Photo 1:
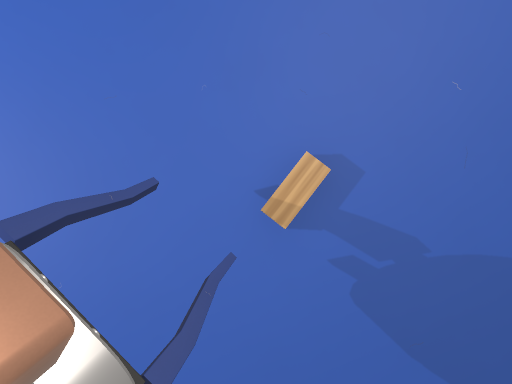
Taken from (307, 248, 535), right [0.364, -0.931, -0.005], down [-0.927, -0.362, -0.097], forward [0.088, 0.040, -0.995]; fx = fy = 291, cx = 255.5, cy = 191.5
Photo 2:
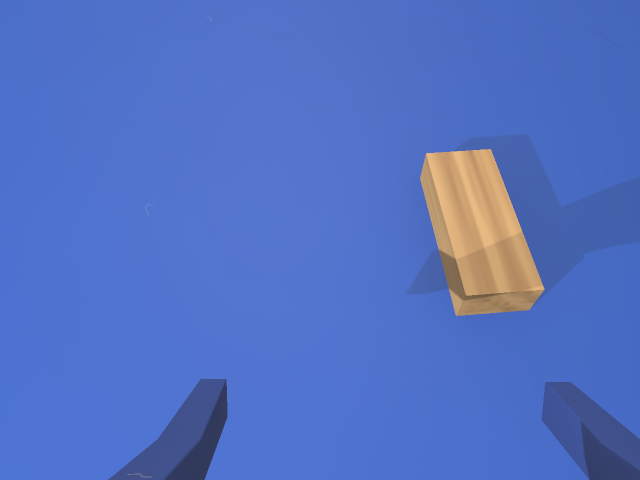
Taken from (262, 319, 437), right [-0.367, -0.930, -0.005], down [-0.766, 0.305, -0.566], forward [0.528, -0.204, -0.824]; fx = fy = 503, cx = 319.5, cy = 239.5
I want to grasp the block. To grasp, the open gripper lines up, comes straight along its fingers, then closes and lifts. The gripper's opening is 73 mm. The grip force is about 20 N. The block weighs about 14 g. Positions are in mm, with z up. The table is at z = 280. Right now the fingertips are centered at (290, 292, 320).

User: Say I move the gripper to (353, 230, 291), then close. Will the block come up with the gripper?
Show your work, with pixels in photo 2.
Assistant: Open fingertips: (356, 201) and (553, 203)
Their height above the table: 11 mm
Way in: clear.
The fingers overlap it by 10 mm from their tips.
Width at the pads: 26 mm
Once gripped, the pads press on it about 5° from head-on.
Weight: about 14 g
Center of mass: (474, 227)
The pads can hold that.
Answer: Yes

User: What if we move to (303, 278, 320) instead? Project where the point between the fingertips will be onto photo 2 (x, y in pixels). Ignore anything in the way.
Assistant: (412, 330)

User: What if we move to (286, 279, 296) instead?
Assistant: (426, 424)

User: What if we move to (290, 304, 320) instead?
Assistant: (339, 418)
